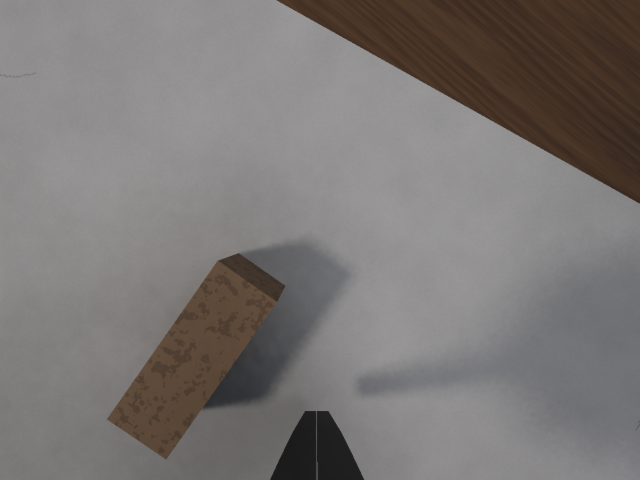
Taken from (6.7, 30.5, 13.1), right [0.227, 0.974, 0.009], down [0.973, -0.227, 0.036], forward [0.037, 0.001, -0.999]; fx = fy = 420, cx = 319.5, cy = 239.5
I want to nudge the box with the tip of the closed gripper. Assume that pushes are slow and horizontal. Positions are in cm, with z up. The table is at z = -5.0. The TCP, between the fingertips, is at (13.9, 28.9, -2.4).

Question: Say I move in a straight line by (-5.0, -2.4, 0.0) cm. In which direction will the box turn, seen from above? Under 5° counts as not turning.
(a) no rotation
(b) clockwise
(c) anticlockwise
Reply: c

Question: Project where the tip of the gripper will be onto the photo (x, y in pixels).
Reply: (222, 305)

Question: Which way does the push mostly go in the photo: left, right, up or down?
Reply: up

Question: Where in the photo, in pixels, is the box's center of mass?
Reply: (206, 344)
